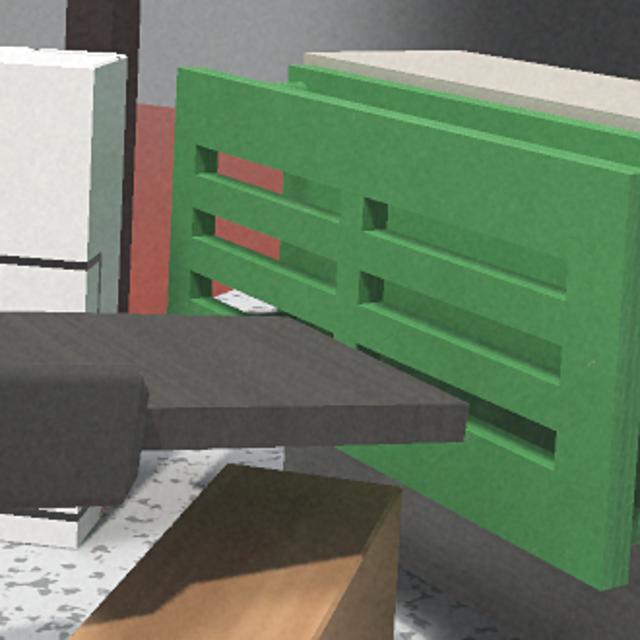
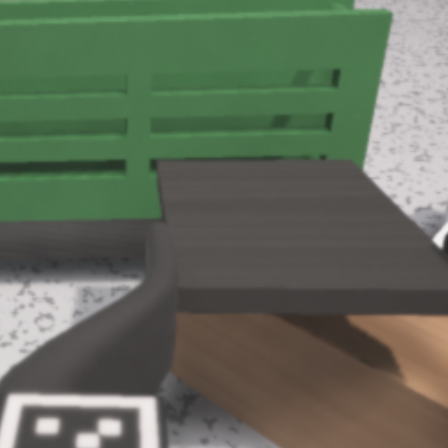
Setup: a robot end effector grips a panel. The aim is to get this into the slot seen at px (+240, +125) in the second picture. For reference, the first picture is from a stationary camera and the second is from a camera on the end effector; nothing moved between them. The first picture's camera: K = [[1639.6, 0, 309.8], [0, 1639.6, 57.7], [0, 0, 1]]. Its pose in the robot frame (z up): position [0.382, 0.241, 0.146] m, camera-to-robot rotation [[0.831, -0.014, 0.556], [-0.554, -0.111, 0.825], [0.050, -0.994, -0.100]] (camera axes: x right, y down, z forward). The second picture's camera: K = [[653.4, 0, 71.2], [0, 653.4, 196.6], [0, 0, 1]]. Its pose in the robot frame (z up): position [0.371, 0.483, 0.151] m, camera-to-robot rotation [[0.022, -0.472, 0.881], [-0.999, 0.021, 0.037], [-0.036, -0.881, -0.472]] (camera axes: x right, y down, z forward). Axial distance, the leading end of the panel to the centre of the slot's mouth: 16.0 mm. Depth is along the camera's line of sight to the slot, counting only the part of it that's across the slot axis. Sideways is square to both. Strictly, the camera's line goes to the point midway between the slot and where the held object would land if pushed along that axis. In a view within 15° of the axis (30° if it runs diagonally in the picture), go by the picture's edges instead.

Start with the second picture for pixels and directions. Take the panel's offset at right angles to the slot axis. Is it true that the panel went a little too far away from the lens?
Yes

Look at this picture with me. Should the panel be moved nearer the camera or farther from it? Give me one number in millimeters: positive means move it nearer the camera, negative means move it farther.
+6 mm

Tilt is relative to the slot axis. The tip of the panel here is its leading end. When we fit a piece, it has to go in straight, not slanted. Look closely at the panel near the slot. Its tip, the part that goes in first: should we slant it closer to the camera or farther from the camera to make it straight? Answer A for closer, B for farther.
A

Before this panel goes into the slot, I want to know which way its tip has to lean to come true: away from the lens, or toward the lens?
Toward the lens

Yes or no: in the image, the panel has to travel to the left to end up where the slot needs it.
No

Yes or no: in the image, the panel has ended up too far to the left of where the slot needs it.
Yes
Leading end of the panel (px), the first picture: (369, 374)
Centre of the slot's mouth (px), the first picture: (451, 323)
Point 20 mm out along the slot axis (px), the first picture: (349, 337)
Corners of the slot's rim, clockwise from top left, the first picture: (359, 270), (562, 346), (559, 386), (357, 304)
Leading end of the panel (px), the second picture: (252, 169)
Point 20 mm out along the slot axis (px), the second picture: (256, 154)
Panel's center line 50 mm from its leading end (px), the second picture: (298, 254)
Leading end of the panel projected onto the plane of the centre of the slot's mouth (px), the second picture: (239, 145)
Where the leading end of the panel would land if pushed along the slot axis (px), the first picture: (450, 362)

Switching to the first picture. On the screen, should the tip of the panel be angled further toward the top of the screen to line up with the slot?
Yes

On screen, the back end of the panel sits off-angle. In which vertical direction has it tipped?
Up

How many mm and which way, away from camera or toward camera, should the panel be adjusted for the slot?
2 mm toward the camera.

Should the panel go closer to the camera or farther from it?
Closer

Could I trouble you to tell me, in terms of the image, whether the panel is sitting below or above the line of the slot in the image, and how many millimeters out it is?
Below, 6 mm

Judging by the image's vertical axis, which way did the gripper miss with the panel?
Down
